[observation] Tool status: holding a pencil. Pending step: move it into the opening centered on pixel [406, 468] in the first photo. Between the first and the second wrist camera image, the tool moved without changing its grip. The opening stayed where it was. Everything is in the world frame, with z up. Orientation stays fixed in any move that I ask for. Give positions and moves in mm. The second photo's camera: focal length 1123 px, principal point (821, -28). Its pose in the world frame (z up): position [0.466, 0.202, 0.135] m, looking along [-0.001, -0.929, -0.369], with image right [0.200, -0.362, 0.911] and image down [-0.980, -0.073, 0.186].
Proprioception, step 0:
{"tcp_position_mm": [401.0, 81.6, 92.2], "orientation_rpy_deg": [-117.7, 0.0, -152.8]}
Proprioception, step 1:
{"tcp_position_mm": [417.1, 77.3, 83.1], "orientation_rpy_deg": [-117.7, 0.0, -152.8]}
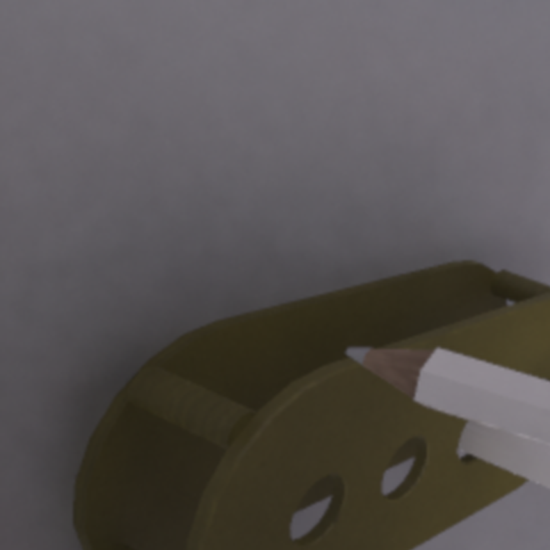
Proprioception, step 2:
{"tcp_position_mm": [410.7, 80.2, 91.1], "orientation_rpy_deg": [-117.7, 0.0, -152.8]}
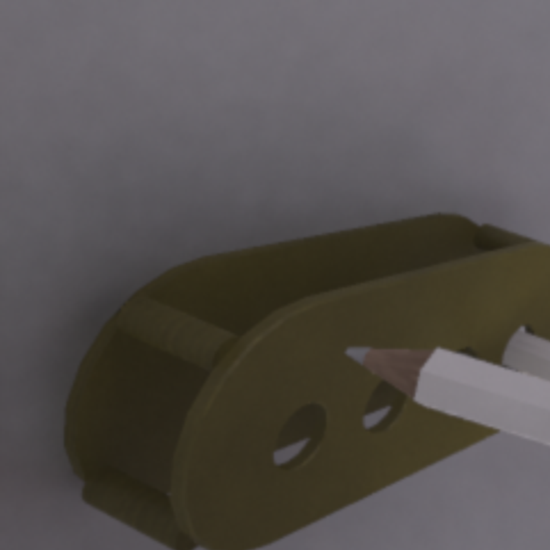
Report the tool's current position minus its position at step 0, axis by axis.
[9.7, -1.4, -1.1]
